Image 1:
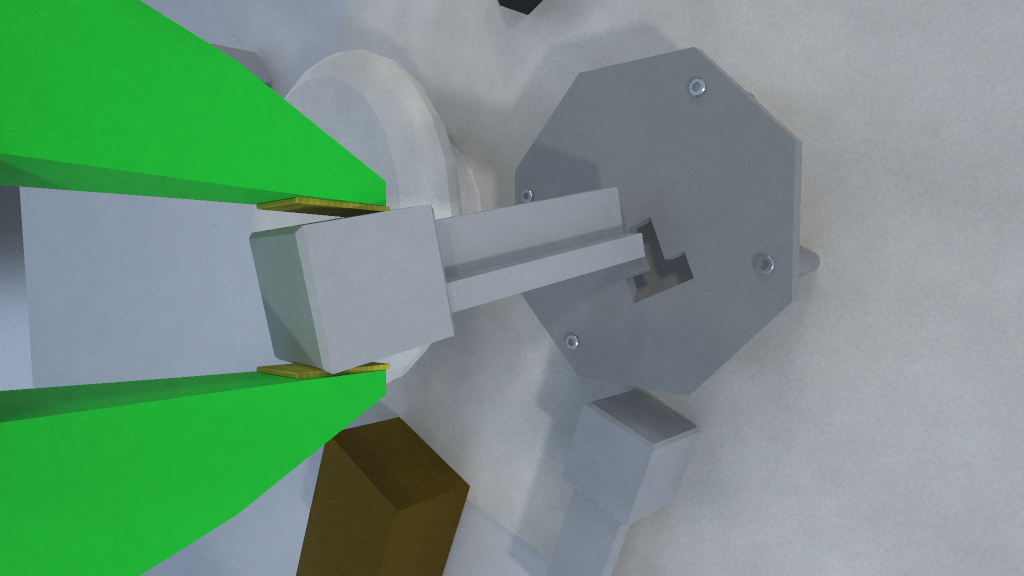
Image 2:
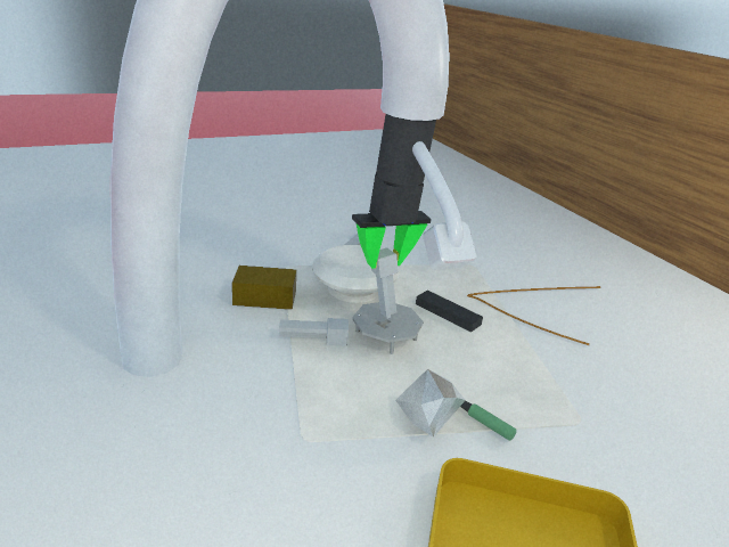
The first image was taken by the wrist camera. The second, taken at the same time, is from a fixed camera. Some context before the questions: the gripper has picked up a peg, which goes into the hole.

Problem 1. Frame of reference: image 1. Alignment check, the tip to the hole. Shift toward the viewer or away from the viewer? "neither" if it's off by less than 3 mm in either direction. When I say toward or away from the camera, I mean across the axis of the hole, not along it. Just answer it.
Toward
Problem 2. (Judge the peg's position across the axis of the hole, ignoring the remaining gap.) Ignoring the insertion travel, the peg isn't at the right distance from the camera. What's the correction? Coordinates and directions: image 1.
Bring it closer to the camera.
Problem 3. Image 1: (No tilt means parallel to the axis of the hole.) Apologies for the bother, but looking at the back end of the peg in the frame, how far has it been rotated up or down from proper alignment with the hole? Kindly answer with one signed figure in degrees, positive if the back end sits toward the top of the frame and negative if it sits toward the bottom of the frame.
-10°
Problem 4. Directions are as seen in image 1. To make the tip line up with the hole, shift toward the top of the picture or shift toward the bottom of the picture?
Down
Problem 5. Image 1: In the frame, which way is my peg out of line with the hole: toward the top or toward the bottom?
top
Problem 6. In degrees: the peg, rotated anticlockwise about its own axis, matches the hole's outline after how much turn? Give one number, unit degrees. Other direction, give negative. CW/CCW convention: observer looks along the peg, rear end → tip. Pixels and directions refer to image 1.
+20
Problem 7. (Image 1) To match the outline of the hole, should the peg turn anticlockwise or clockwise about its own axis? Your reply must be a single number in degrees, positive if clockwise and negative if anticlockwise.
-20
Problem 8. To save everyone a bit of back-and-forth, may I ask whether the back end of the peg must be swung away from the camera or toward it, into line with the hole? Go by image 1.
Toward
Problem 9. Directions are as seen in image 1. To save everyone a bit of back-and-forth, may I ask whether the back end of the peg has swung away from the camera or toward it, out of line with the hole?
Away
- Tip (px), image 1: [613, 222]
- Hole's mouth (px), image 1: [650, 256]
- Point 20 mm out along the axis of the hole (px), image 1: [600, 258]
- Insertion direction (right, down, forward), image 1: [0.70, -0.05, 0.71]
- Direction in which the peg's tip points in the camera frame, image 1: [0.76, -0.22, 0.61]
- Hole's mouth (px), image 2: [384, 323]
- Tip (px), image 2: [389, 313]
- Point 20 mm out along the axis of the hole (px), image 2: [386, 308]
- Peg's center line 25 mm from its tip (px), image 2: [387, 295]
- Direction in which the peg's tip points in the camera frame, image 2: [0.12, 0.88, 0.45]
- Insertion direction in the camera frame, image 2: [-0.08, 0.87, 0.48]
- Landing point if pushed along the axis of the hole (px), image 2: [388, 319]
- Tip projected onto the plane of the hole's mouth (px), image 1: [634, 223]
